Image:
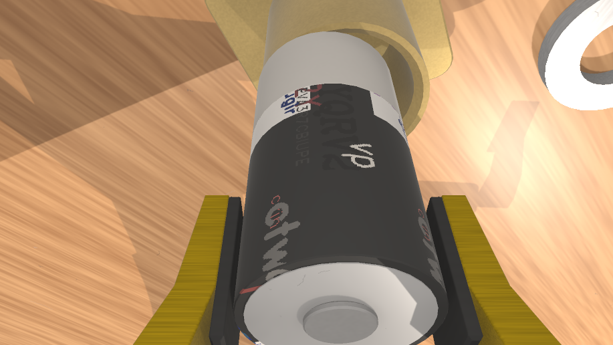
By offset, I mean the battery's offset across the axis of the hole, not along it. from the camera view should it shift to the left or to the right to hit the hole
to the right

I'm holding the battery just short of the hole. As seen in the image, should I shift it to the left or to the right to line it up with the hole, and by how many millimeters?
To the right, 5 mm

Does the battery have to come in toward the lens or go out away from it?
out

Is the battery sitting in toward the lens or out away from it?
in
